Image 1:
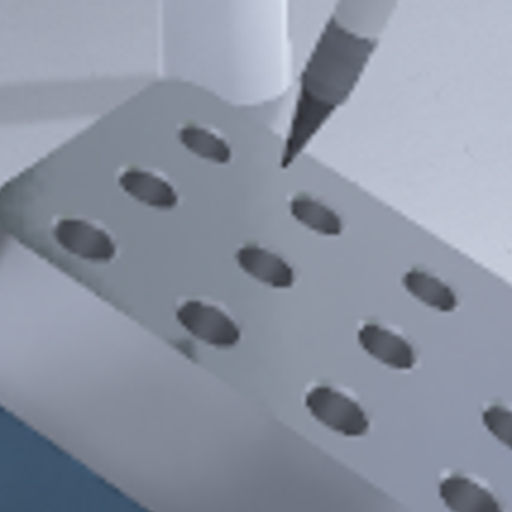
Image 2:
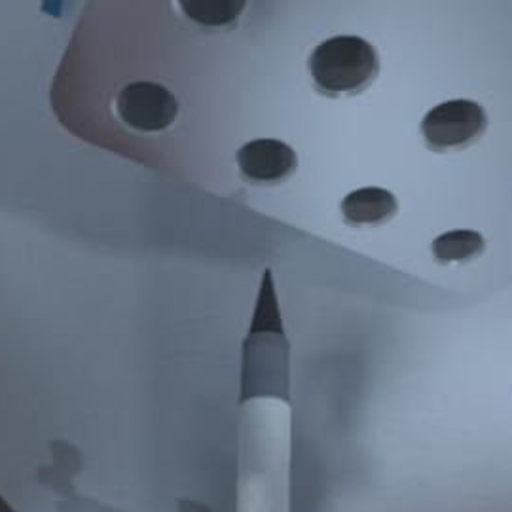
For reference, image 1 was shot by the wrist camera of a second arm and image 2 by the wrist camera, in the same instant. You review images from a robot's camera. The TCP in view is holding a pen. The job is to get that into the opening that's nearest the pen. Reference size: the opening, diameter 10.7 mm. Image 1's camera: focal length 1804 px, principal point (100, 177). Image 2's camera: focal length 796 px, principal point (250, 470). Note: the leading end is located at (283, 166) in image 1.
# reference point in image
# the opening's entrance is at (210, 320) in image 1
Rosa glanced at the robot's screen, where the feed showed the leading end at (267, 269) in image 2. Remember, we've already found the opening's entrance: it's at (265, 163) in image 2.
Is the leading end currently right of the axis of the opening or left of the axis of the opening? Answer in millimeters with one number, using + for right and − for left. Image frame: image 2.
0.2
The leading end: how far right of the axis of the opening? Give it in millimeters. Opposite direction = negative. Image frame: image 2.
0.2
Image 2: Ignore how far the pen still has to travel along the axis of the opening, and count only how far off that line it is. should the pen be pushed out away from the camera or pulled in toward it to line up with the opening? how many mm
pushed out away from the camera, 4.7 mm
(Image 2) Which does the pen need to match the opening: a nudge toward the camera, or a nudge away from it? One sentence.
It needs a nudge away from the camera.
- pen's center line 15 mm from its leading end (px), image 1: (323, 88)
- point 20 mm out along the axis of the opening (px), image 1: (262, 225)
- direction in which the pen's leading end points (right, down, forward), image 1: [-0.35, 0.78, 0.52]
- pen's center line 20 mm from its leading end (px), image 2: (265, 371)
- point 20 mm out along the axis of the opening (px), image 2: (266, 248)
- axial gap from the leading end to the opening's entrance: 28.4 mm
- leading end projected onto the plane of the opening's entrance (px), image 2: (266, 144)
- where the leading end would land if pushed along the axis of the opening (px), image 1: (208, 302)
